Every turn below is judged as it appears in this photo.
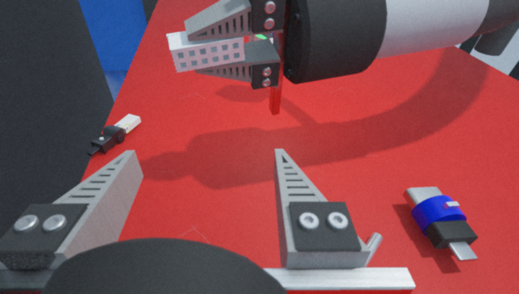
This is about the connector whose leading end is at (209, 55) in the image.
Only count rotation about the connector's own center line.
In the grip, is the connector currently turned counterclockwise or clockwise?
counterclockwise
